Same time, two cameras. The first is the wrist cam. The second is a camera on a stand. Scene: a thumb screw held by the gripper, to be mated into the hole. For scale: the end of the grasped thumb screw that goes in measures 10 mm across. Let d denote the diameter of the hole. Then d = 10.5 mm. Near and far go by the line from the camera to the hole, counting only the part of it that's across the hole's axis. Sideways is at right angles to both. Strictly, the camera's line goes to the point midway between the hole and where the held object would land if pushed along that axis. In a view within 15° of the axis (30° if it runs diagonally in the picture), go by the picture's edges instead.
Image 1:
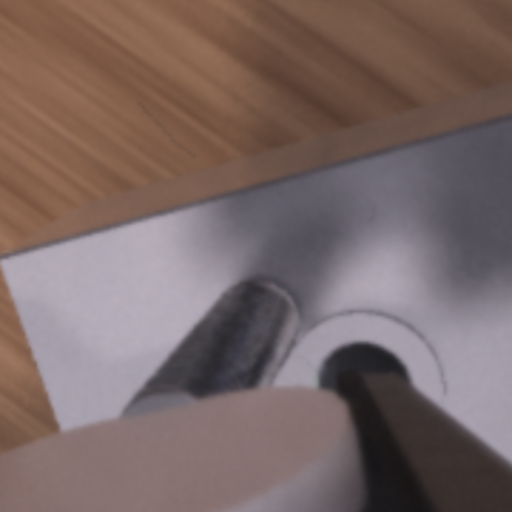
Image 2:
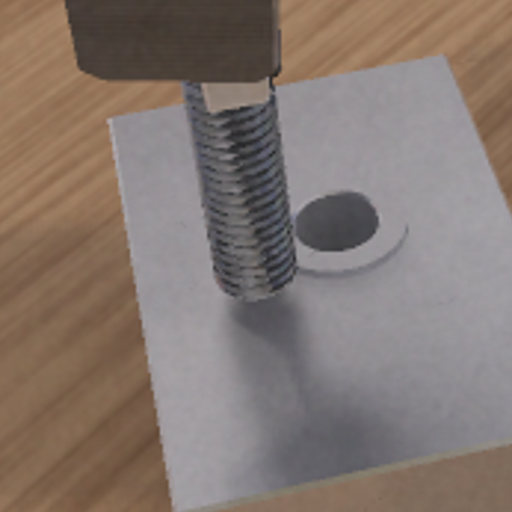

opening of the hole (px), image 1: (363, 388)
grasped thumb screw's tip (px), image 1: (258, 320)
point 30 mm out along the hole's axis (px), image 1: (313, 508)
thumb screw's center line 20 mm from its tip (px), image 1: (210, 385)
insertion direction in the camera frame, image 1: [0.25, -0.29, 0.93]
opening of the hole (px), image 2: (336, 220)
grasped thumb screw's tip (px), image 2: (256, 272)
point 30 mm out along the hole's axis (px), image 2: (312, 23)
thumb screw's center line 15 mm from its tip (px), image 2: (241, 176)
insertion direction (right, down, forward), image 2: [0.04, 0.76, 0.64]
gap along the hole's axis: 2.3 mm
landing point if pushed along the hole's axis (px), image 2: (258, 286)
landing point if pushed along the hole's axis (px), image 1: (262, 314)
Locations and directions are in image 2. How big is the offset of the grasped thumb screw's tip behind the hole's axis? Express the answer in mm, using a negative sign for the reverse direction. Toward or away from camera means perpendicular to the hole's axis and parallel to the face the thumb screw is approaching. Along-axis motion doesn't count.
-9.6
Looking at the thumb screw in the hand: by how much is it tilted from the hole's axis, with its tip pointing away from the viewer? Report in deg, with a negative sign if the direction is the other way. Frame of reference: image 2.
0
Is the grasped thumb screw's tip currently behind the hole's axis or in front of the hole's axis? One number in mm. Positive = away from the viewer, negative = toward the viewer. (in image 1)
-1.8
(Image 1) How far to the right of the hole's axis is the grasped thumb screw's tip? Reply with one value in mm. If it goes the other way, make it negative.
-13.9
